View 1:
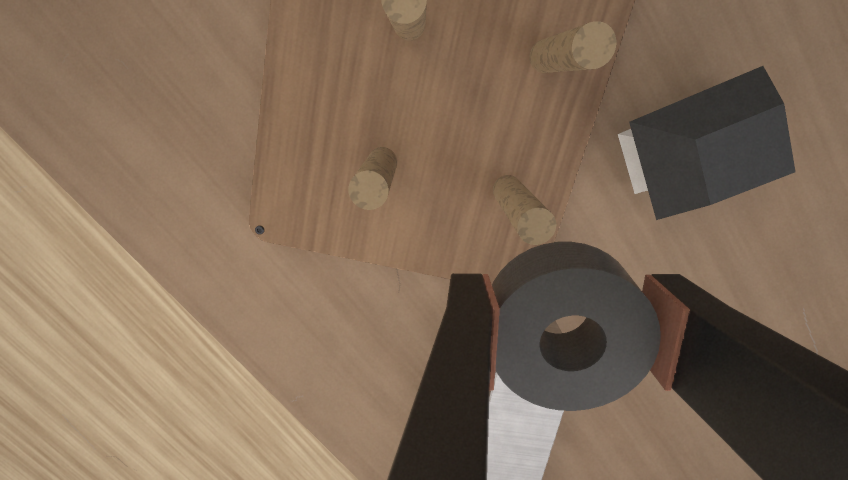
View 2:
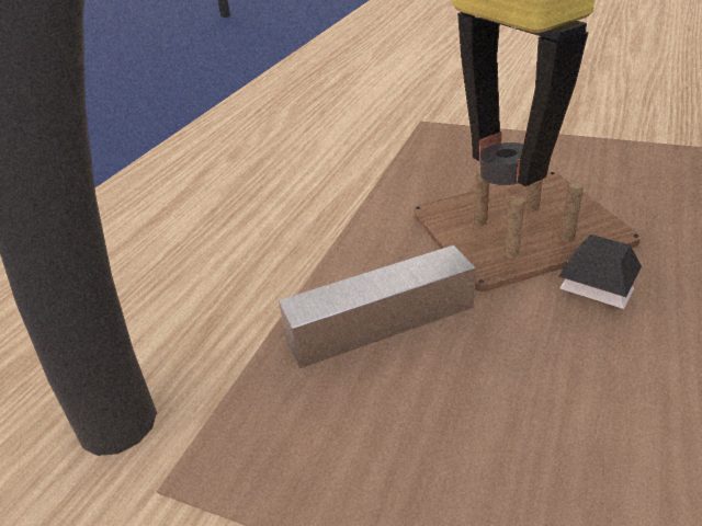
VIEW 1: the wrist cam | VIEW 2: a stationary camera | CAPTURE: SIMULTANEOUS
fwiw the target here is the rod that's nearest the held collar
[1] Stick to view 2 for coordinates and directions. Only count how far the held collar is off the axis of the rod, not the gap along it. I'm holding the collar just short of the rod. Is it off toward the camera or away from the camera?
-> It's off toward the camera.
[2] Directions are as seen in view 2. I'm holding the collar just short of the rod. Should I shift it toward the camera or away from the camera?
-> I should shift it away from the camera.
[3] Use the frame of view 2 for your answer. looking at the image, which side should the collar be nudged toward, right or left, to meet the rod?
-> right
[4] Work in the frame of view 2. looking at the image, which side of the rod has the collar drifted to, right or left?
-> left
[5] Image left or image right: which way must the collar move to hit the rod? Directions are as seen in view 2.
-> Image right
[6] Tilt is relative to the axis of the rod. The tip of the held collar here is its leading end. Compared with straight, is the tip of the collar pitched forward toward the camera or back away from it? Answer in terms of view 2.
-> The tip is pitched forward toward the camera.
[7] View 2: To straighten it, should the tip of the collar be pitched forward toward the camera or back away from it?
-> The tip should be pitched back away from the camera.
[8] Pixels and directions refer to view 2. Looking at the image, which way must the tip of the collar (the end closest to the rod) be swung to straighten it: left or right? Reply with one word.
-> left
